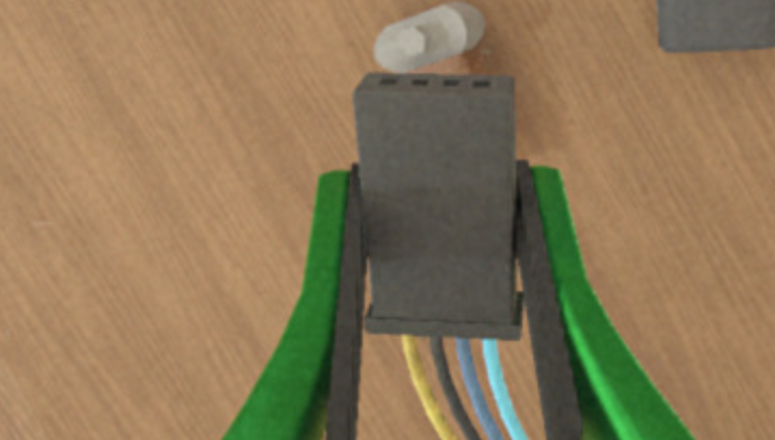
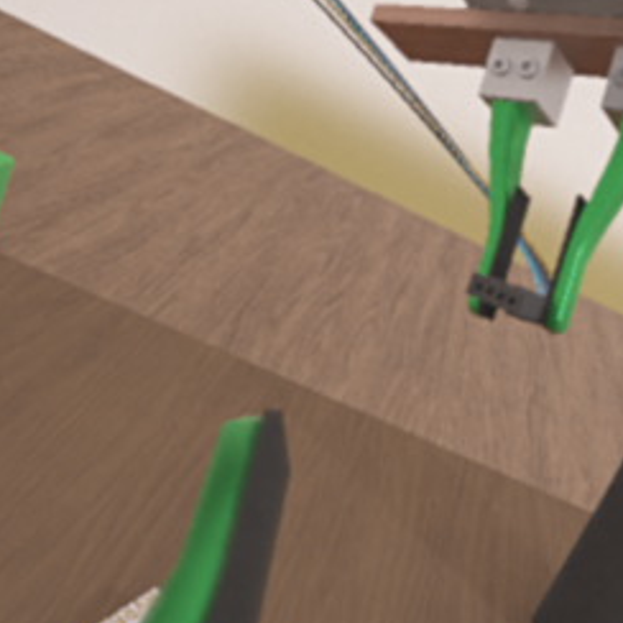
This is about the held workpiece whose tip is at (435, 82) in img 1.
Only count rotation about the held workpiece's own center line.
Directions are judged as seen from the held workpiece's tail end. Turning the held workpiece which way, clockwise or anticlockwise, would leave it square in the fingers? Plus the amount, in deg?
11.5° clockwise
